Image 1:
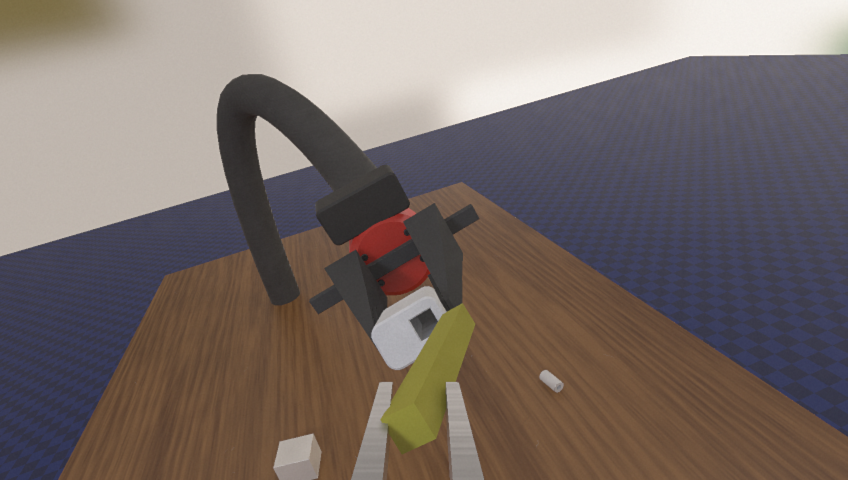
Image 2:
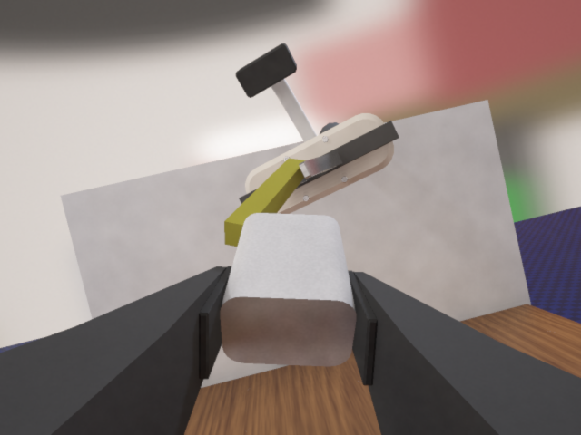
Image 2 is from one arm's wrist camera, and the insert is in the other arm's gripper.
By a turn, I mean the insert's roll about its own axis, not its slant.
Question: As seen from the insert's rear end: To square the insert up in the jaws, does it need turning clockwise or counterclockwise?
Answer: clockwise
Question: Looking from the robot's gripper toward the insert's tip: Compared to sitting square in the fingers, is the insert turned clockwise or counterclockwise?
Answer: counterclockwise
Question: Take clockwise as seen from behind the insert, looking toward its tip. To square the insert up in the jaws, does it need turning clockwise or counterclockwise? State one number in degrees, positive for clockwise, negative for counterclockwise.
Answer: +32.5
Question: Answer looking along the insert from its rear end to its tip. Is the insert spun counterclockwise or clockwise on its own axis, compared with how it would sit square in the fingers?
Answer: counterclockwise
